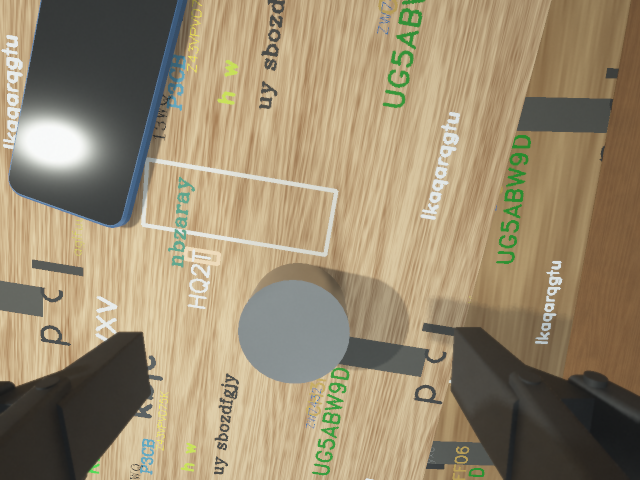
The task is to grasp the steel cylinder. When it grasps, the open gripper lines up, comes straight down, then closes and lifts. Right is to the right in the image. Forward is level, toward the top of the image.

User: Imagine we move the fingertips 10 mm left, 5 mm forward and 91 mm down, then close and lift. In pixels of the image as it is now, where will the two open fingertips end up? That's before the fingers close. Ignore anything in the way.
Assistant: [206, 271] and [379, 268]

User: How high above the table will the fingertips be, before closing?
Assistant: 24 mm

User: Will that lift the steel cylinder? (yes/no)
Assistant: no
